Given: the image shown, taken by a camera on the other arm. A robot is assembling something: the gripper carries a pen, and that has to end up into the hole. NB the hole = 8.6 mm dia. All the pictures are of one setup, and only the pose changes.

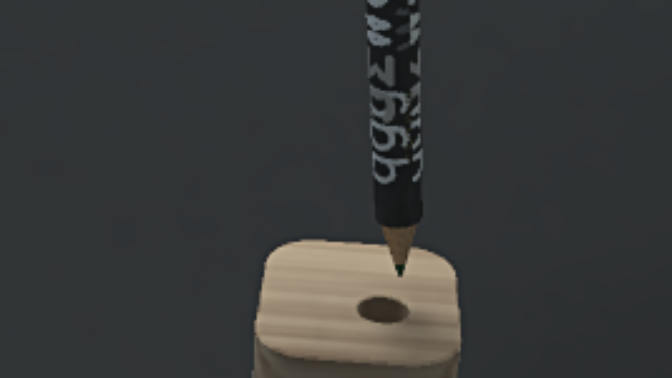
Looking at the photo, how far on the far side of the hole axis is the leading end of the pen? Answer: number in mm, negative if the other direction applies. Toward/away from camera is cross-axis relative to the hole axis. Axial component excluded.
0.9

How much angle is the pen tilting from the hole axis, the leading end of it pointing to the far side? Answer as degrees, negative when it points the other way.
7
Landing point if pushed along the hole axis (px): (397, 307)
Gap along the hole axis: 6.1 mm

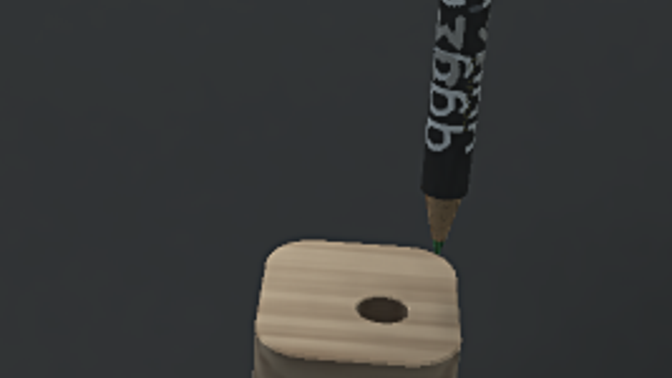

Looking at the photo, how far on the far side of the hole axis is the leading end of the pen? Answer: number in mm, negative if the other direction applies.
3.2

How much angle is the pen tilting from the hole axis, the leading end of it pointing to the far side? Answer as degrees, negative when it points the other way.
0
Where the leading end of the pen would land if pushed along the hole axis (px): (431, 304)
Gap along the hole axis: 9.5 mm

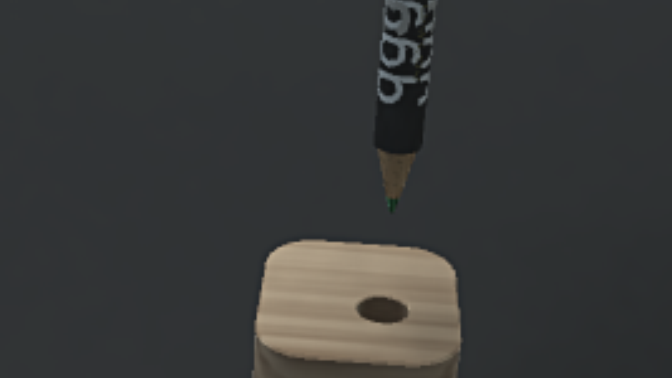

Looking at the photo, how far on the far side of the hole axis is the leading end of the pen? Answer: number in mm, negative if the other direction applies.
0.0

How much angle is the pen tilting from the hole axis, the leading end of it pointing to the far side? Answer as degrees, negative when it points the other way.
0
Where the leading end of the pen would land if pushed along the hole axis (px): (382, 309)
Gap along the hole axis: 17.9 mm
